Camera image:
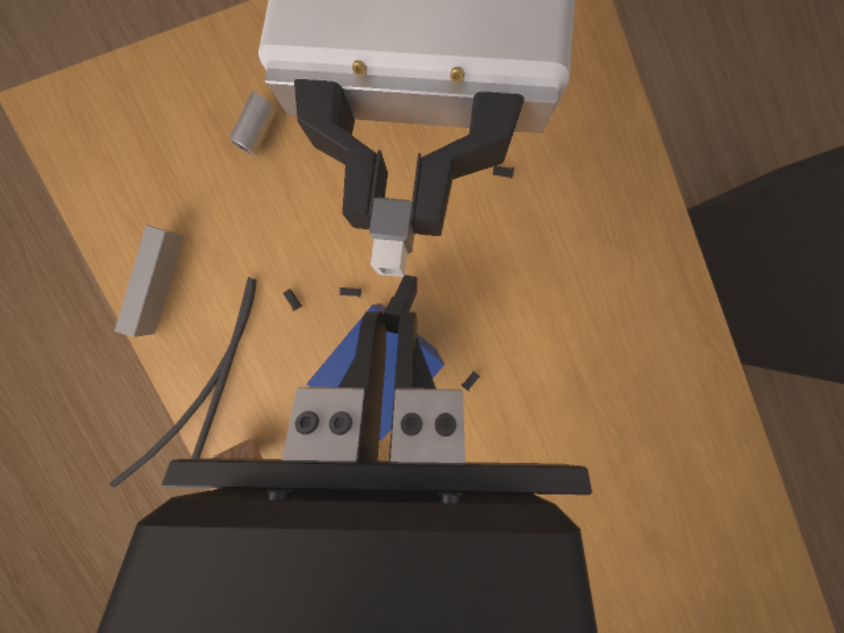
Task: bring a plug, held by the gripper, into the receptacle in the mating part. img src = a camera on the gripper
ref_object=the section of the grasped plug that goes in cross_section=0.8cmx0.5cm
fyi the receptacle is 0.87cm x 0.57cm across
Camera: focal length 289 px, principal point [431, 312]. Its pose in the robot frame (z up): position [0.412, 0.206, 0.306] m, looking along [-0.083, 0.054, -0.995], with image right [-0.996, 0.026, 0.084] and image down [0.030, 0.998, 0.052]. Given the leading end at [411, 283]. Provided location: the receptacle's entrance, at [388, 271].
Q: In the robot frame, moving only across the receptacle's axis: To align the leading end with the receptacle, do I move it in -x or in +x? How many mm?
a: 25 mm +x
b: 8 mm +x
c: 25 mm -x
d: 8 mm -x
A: b
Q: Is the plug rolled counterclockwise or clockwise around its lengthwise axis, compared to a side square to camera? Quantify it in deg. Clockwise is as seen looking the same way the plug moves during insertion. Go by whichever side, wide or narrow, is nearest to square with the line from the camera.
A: Can't tell exactly from this view: somewhere between 5.0° counterclockwise and 34.0° counterclockwise. I'd look again from closer, or from another side.
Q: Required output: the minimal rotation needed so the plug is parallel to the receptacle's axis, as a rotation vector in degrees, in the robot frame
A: [-35, 4, 13]
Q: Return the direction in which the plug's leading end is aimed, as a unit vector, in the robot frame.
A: [-0.32, -0.66, -0.68]
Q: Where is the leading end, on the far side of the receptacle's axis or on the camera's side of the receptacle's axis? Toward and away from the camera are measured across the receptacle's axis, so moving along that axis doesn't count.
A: far side
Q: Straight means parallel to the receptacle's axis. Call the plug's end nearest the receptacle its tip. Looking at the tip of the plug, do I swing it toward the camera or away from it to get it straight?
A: Toward
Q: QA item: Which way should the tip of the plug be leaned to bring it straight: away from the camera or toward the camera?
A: The tip should be leaned 35.1° toward the camera.
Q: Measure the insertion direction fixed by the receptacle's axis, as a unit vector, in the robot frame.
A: [-0.15, -0.98, -0.15]
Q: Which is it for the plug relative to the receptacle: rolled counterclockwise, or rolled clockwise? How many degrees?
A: Can't tell exactly from this view: probably between 4.0° clockwise and 25.0° counterclockwise. I'd look again from closer, or from another side.
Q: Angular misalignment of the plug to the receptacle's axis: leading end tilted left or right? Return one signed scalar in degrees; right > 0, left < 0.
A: 13.3
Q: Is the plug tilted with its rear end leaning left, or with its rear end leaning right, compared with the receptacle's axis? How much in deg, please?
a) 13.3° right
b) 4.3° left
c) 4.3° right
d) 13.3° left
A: d
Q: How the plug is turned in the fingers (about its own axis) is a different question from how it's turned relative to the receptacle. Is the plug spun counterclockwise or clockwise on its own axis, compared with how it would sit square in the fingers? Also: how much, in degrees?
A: Can't tell exactly from this view: probably between 19.0° clockwise and 10.0° counterclockwise. A closer look or another angle would help.
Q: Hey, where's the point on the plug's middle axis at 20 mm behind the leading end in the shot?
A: [393, 322]
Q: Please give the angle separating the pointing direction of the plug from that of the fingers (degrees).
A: 22.1°
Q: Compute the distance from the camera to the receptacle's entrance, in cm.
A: 10.6 cm
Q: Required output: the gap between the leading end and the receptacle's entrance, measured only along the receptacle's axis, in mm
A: 3 mm
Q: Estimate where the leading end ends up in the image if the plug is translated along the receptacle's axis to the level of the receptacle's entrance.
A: [411, 276]
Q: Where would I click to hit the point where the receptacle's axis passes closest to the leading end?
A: [387, 278]
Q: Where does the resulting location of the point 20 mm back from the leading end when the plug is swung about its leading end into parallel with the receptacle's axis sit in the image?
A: [404, 337]
